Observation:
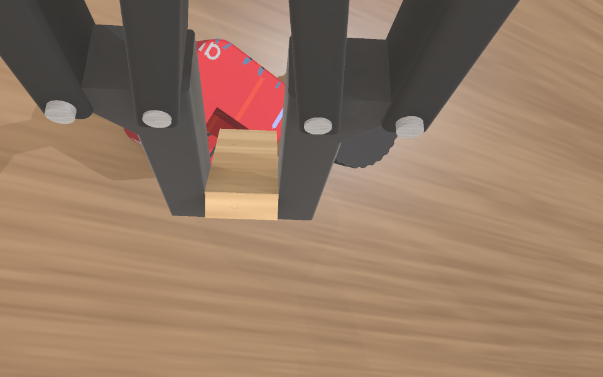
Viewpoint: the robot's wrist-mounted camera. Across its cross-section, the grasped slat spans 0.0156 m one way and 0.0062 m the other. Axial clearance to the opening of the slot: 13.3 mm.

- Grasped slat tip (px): (248, 140)
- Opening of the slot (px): (232, 133)
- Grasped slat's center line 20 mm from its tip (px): (245, 166)
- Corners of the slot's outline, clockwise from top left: (216, 106), (261, 137), (248, 158), (203, 128)
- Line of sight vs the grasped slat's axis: 19°
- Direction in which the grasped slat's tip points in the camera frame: [-0.05, -0.40, 0.92]
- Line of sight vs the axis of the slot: 21°
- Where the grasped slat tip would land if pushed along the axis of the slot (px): (231, 135)
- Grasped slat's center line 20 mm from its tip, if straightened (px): (277, 148)

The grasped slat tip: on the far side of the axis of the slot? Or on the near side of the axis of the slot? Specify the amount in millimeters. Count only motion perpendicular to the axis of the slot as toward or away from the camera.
0.2 mm to the near side

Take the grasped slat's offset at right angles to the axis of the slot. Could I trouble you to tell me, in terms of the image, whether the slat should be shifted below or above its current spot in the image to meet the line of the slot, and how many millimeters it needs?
Above, 0.8 mm

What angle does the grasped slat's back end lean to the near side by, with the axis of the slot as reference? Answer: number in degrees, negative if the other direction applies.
19

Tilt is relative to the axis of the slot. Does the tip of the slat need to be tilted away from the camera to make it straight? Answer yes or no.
no

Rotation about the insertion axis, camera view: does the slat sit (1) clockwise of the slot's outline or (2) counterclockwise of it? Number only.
2

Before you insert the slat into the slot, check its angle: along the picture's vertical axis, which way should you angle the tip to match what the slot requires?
Down
